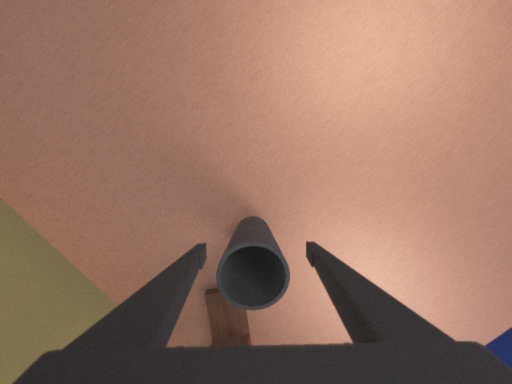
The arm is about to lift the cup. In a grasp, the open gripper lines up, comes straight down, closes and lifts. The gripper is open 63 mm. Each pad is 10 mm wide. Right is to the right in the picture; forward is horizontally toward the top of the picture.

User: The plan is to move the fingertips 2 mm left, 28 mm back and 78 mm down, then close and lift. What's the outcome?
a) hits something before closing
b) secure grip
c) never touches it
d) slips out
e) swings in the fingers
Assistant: b
